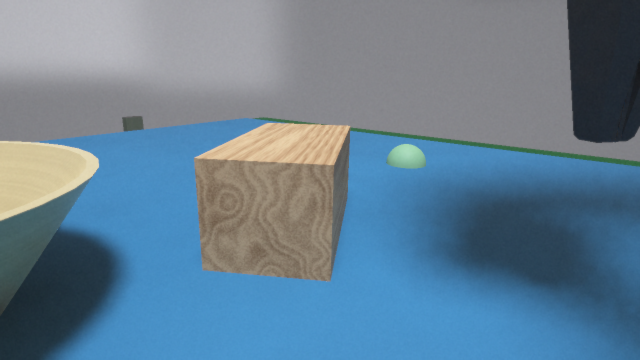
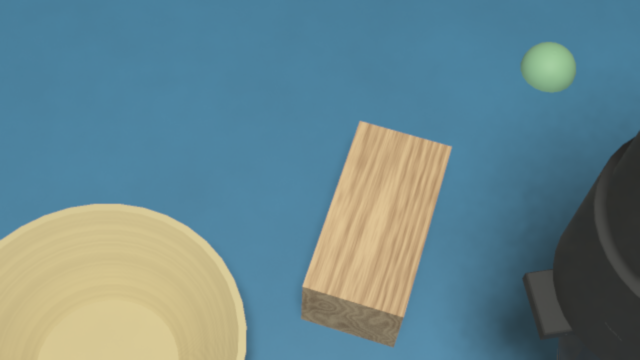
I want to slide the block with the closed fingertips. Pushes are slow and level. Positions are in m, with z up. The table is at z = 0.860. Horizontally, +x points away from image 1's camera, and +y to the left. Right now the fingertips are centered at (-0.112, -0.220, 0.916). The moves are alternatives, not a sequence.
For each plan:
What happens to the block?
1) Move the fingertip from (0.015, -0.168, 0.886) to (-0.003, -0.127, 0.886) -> It slides, and turns counterclockwise by about 20° (seen from above).
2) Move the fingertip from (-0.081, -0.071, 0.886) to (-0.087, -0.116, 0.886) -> It slides, and turns counterclockwise by about 25° (seen from above).
